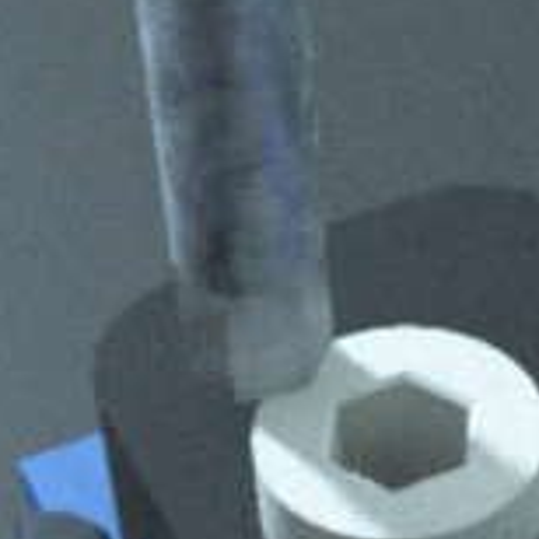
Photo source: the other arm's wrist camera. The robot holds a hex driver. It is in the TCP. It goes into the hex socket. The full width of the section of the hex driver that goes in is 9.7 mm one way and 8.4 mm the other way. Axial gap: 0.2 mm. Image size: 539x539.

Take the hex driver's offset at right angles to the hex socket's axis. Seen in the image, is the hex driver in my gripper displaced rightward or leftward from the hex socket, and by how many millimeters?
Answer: Leftward, 8.5 mm
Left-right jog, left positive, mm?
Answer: -8.5 mm
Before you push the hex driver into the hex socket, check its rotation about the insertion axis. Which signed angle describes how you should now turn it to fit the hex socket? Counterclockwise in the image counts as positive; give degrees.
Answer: +12°
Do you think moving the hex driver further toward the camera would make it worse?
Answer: No
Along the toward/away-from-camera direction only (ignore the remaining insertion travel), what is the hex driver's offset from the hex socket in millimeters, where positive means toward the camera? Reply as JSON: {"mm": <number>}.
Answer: {"mm": -7.4}
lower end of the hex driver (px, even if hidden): (260, 358)
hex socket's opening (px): (399, 430)
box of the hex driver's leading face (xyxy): [200, 316, 321, 401]
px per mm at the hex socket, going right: 15.8
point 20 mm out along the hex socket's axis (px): (385, 189)
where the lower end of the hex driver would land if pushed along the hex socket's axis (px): (261, 359)
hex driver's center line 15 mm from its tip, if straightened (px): (241, 182)
